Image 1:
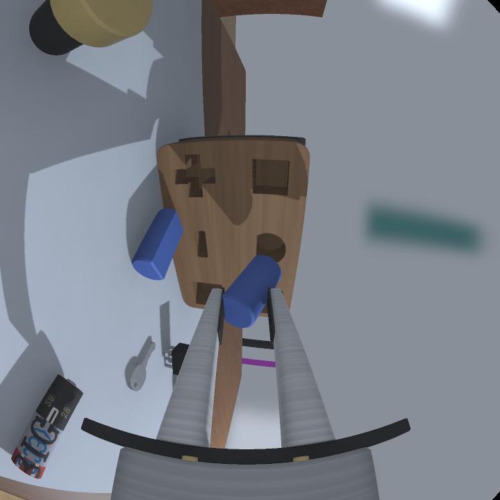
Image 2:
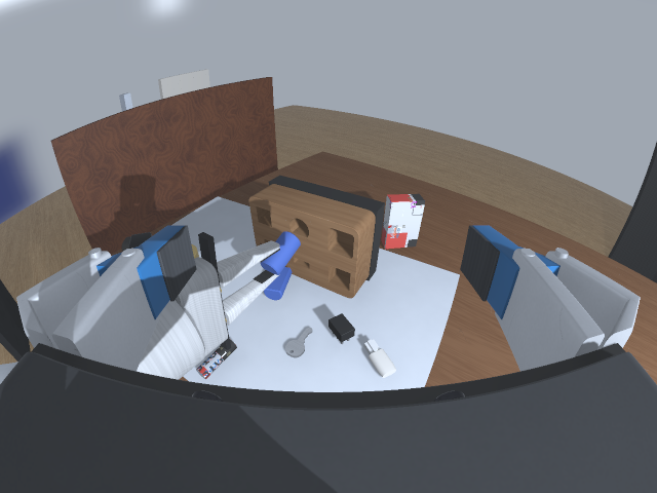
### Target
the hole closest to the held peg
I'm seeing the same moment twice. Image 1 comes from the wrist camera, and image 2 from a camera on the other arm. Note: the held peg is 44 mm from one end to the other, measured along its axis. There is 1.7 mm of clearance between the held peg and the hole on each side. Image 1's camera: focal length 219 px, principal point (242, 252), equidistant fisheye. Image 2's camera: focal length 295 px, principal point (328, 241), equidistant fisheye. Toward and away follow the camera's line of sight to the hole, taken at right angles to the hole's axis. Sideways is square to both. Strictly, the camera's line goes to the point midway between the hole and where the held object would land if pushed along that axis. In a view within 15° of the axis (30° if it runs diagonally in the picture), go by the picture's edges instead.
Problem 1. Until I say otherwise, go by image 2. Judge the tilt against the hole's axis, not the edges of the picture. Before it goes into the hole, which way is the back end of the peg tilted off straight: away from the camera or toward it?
The back end is tilted 13.5° away from the camera.
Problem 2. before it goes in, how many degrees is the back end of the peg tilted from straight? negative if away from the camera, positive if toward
-13.5°
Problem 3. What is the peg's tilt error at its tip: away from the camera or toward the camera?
The tip is off by 13.5° toward the camera.
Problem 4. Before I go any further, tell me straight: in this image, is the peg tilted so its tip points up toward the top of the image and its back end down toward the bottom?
Yes
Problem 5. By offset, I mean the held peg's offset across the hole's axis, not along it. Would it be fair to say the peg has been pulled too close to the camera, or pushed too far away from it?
pulled
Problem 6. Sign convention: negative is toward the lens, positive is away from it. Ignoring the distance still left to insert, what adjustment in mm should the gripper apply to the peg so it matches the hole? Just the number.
2.7
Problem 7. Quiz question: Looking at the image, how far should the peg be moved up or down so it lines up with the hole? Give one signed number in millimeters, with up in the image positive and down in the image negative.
+2.8 mm
